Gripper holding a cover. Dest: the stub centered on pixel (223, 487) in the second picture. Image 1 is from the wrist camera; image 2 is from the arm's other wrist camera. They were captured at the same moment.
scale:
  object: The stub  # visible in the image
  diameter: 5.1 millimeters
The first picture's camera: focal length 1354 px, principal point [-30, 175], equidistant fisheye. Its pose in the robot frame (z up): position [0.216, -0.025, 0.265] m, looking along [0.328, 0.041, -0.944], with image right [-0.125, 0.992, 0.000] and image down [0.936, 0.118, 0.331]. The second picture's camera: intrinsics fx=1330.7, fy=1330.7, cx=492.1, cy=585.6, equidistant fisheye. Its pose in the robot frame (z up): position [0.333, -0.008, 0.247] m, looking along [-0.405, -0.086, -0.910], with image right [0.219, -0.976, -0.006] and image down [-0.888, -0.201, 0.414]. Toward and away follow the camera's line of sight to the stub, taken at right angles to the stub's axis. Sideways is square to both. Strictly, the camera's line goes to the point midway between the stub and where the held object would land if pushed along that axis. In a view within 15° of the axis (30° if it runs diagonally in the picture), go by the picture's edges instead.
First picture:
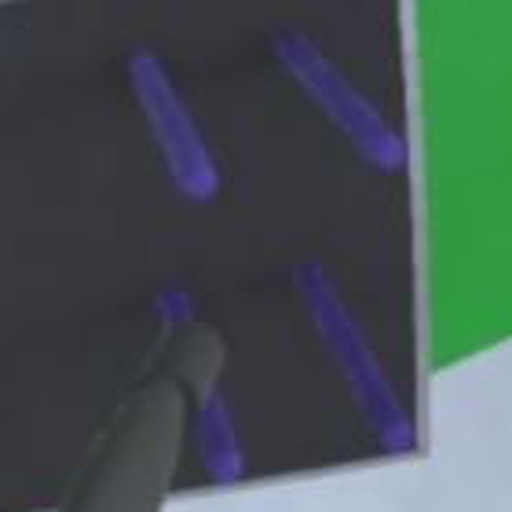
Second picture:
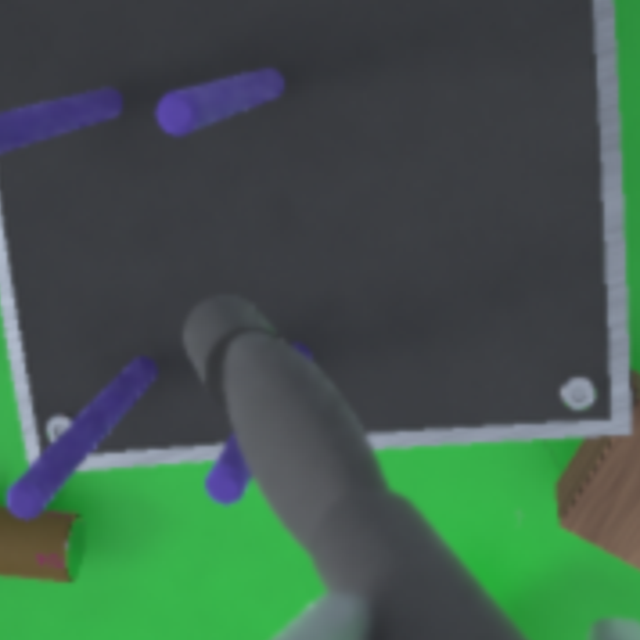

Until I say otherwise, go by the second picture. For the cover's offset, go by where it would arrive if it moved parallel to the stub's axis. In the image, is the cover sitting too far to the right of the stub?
Yes
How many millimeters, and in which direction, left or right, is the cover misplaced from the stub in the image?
2.8 mm, right
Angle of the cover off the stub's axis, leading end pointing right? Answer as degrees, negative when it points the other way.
-21
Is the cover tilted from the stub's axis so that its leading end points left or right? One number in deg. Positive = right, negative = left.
-21
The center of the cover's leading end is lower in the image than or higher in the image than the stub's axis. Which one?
higher
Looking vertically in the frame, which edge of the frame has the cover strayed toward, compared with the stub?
The top edge
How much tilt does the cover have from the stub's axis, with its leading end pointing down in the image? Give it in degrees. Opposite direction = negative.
-1
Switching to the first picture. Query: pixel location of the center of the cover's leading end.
[191, 349]
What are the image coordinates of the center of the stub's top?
[198, 184]
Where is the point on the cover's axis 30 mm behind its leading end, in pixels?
[135, 462]
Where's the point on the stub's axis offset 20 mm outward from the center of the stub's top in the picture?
[225, 241]
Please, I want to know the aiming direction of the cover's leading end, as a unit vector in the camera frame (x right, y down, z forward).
[0.35, -0.32, 0.88]
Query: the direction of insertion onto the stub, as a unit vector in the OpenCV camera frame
[0.00, -0.33, 0.94]
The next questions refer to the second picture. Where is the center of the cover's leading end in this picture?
[223, 333]
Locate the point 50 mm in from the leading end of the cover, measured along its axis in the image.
[330, 488]
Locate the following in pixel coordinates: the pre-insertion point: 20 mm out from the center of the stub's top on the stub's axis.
[188, 552]
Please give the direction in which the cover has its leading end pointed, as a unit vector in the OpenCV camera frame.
[-0.35, -0.41, 0.84]
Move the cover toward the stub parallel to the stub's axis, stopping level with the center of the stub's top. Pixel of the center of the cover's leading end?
[235, 319]
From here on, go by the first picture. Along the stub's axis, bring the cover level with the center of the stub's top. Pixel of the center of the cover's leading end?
[184, 327]
